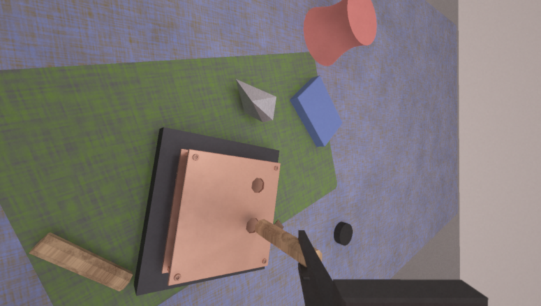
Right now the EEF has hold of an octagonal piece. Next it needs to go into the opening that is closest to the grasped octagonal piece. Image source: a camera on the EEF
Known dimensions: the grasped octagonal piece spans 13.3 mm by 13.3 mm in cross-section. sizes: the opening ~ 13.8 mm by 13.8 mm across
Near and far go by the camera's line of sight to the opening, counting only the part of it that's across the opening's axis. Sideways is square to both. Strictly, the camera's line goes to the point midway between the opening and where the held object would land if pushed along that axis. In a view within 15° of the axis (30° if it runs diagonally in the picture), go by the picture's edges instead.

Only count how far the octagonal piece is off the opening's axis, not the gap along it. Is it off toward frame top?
Yes

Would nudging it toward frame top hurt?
Yes

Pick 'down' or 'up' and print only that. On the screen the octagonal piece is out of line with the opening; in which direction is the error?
up

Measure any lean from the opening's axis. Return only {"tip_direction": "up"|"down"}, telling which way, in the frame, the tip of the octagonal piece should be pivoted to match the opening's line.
{"tip_direction": "down"}
